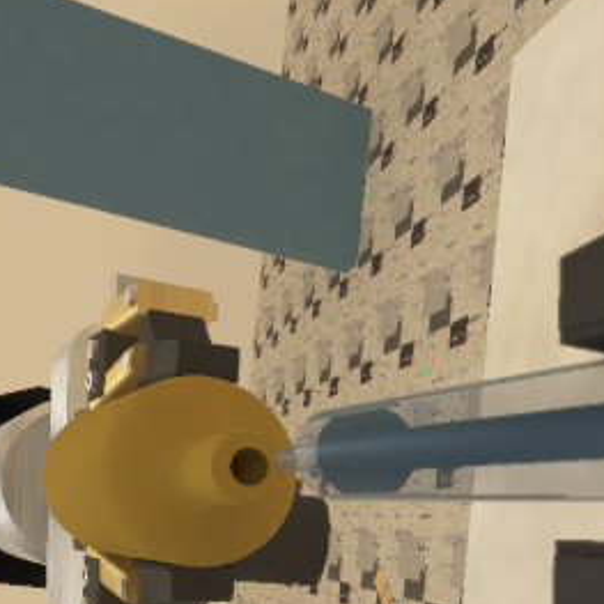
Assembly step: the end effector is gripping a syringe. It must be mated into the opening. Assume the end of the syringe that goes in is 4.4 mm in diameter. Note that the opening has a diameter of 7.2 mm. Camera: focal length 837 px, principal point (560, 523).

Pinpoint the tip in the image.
(286, 459)
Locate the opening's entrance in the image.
(249, 466)
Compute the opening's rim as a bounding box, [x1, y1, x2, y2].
[230, 447, 268, 485]
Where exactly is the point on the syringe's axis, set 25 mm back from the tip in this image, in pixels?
(359, 452)
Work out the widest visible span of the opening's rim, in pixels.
39
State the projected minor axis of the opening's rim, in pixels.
38
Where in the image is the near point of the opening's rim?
(230, 468)
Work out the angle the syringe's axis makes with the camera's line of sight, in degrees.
23
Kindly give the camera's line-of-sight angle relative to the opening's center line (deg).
20
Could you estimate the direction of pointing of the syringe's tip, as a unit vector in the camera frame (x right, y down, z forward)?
[-0.65, -0.02, 0.76]
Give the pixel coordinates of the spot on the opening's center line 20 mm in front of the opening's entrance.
(293, 461)
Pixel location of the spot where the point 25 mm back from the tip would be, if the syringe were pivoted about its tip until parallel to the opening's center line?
(359, 450)
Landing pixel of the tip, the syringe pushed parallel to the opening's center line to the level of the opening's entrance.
(229, 466)
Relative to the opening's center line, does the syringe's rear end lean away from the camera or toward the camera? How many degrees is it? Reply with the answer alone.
0°
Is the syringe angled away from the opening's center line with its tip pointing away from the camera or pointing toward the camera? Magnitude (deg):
0°
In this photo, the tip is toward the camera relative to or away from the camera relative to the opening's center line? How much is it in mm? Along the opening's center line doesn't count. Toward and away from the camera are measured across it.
3.7 mm toward
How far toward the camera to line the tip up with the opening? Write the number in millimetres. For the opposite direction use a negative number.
-3.7
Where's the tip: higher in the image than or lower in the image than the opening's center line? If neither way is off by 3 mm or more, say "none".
none
